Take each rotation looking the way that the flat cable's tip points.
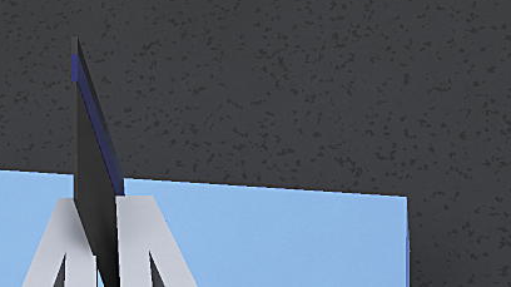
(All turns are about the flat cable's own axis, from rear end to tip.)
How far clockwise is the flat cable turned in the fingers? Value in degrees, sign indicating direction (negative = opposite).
-14.3

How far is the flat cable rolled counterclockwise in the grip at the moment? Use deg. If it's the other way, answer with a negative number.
+14.3
